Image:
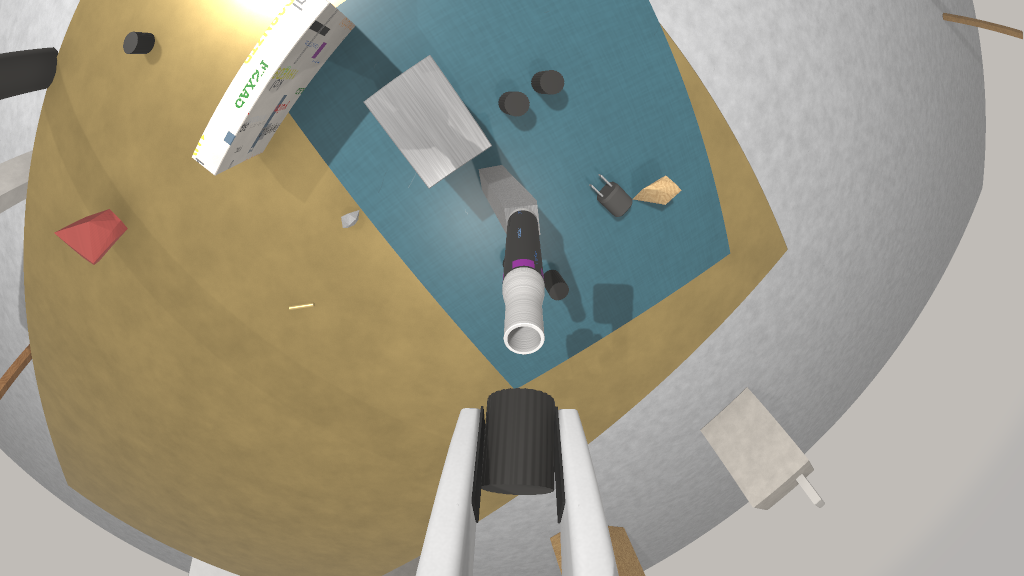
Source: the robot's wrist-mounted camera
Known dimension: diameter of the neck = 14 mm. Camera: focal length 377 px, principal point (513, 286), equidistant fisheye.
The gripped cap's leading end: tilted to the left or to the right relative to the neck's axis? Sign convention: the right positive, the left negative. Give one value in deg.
2
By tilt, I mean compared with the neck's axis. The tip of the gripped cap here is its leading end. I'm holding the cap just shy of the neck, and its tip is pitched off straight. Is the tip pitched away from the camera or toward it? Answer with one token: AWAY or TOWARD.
TOWARD
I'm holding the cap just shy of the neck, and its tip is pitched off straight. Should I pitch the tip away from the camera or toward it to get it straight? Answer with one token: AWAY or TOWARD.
AWAY
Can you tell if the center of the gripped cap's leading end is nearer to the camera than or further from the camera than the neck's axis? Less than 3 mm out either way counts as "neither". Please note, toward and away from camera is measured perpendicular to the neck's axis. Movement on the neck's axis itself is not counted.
further
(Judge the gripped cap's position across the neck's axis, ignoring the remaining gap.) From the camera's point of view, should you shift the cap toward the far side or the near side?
The near side
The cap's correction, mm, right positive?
1.1 mm
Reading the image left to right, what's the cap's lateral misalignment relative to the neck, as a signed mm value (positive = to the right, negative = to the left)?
-1.1 mm
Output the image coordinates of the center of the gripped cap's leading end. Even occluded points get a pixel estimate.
(521, 401)
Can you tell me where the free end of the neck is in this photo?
(524, 339)
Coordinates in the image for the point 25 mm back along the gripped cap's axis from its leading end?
(517, 484)
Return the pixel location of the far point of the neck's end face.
(524, 354)
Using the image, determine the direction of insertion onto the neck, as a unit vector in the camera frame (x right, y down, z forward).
[0.02, -0.52, 0.85]
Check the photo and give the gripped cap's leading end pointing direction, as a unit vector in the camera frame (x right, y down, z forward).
[0.05, -0.77, 0.63]
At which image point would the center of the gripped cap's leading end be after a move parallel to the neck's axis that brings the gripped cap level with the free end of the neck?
(521, 347)
